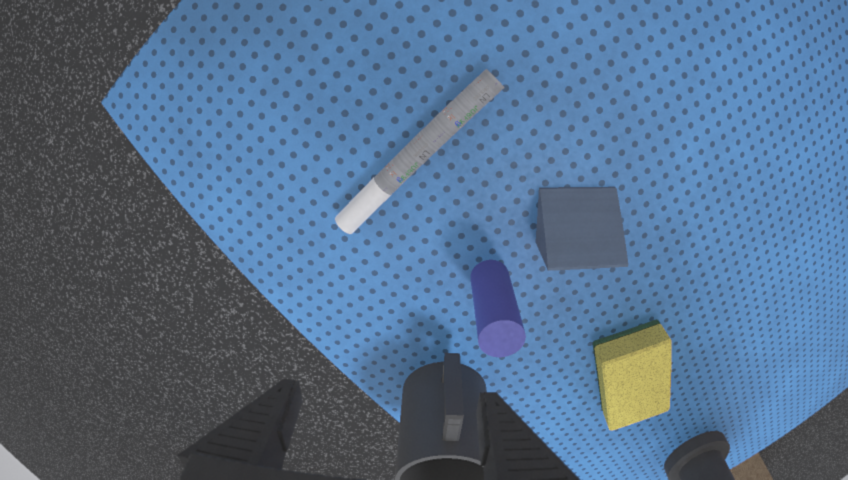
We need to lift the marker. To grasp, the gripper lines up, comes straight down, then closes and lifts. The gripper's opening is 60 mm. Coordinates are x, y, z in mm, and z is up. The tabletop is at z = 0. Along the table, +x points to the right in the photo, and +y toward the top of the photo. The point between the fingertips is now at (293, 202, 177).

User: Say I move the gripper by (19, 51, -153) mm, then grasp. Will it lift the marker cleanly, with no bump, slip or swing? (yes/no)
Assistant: no
